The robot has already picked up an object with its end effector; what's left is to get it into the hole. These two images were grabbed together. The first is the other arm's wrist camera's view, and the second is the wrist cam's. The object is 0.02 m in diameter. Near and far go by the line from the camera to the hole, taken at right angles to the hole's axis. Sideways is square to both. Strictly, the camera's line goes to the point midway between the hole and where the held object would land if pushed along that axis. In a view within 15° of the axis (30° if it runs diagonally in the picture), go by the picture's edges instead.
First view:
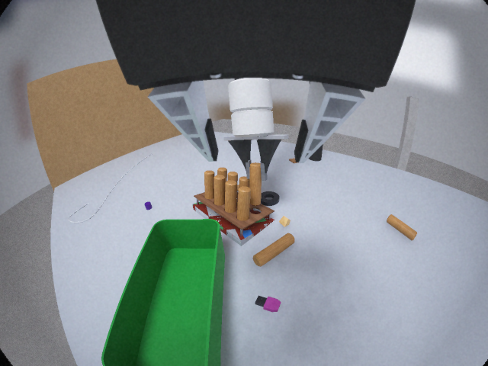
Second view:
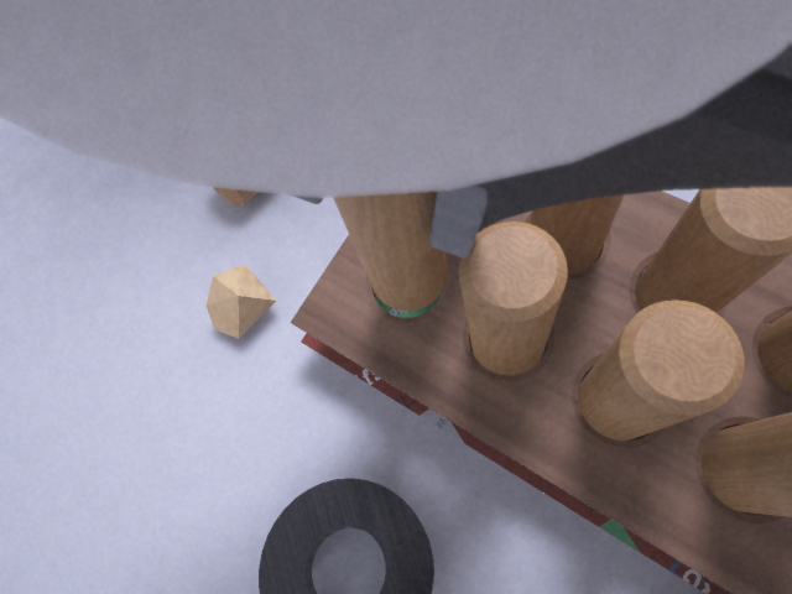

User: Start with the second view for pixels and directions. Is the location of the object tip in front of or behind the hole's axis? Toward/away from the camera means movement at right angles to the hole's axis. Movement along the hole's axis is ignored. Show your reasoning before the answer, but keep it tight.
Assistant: The second view: leading end at [408, 276], hole at [407, 281]
The first view: leading end at [255, 203], hole at [255, 210]
Let g be the gap along the axis, d the offset away from the second view's camera, and s the offset to the right in the second view
s ≈ 0.9 mm
In the second view it looks 1.1 mm out along the axis: 0.36 g + 0.93 d - 0.01 s = 1.1
In the first view it looks 12.3 mm out along the axis: 0.86 g - 0.5 d - 0.13 s = 12.3
Solving: g = 12.4 mm, d = -3.6 mm
So: in front
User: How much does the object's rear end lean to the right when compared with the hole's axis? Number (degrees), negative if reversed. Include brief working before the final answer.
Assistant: Leading end at [408, 276]
30 mm back along its center line: [398, 232]
If it were straight, that would be at [388, 229]
The difference has a component of 8.1 px to the right
At about 4.65 px/mm, that's 8.1 / 4.65 = 1.7 mm
Its rear end leans asin(1.7 / 30) = 3° that way, so its leading end points to the left
So: 3
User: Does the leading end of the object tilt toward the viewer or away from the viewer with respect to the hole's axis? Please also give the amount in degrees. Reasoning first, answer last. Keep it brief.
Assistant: If it were straight, the object would be seen about 21° from end-on
It's seen about 19° from end-on
Its rear end leans 21 - 19 = 2° toward the viewer, so its leading end points away from the viewer
So: 2° away
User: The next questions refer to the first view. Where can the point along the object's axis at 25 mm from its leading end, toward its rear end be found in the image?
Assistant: [255, 191]
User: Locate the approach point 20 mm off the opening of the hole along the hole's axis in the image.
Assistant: [256, 200]
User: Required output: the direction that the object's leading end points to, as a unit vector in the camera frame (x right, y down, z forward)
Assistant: [0.00, 0.94, 0.35]
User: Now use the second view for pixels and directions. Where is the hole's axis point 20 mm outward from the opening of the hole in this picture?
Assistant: [395, 255]
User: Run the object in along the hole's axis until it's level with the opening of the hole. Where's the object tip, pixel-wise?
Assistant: [414, 290]
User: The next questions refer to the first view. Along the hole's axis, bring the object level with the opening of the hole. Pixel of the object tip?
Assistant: [254, 209]
